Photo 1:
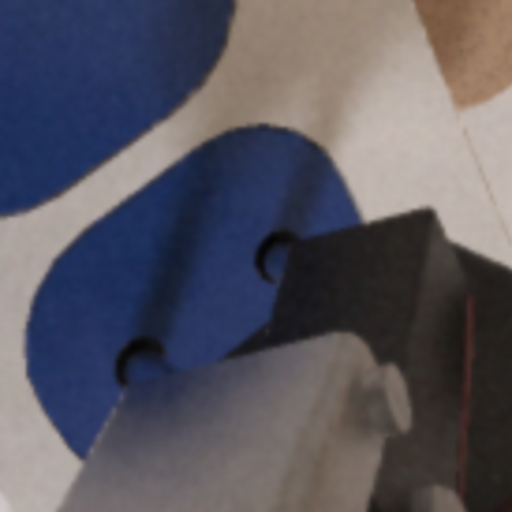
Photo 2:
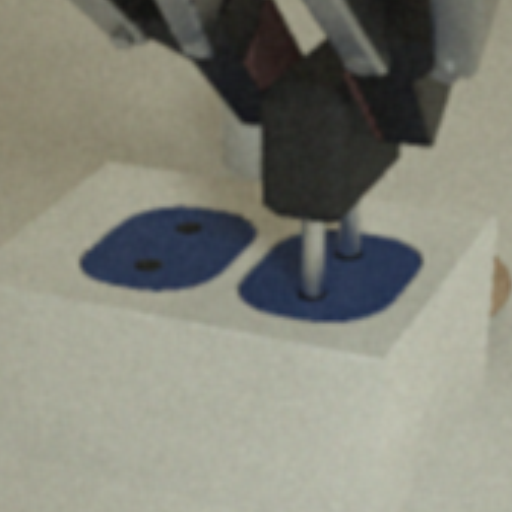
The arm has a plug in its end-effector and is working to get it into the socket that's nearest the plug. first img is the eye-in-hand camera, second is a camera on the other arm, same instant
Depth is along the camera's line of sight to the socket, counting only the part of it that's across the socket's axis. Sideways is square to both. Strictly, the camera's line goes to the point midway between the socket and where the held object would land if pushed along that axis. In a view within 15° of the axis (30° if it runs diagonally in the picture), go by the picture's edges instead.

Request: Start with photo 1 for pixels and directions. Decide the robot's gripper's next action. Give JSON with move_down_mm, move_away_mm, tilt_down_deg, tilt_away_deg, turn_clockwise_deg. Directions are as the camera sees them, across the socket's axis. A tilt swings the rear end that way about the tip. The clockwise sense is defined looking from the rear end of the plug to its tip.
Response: {"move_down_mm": -0.3, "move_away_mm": -0.2, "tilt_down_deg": 0, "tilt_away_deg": 0, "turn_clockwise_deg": 0}
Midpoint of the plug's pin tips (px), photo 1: [211, 313]
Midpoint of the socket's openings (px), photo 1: [210, 309]
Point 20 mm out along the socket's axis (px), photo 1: [314, 372]
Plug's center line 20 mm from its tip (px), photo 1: [315, 375]
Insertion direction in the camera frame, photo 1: [-0.61, -0.34, 0.71]
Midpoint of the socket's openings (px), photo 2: [330, 273]
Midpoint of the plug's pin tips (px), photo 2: [331, 273]
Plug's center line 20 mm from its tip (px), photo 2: [332, 181]
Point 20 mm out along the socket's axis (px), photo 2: [331, 181]
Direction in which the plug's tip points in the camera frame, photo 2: [0.09, 0.80, 0.59]
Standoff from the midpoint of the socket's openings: 0.2 mm
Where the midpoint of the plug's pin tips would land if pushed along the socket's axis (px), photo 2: [331, 274]
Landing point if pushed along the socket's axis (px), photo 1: [211, 312]
